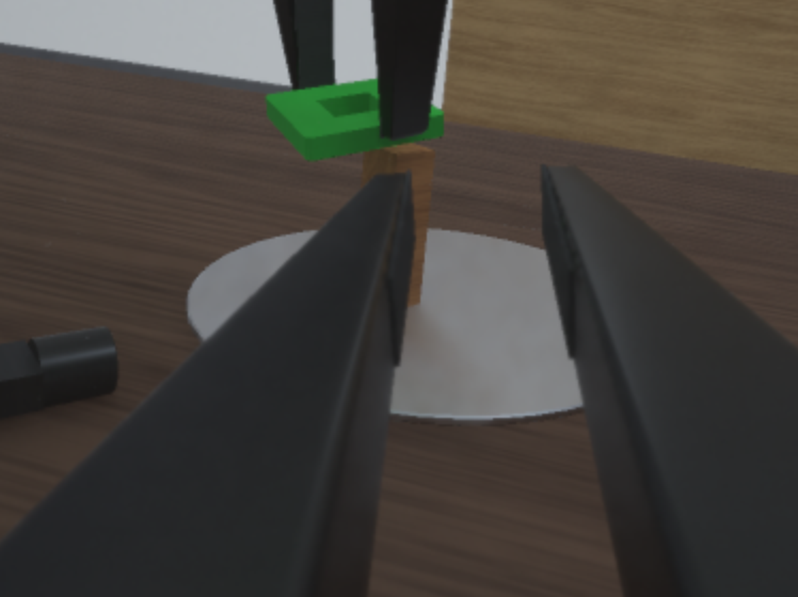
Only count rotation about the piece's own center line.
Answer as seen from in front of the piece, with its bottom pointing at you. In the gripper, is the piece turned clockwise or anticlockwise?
anticlockwise
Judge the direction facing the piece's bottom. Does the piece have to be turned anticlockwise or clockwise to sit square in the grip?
clockwise
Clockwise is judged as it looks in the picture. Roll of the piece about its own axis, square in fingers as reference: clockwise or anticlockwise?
clockwise
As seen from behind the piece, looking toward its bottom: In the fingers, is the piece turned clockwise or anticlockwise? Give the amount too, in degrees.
clockwise, 11 degrees
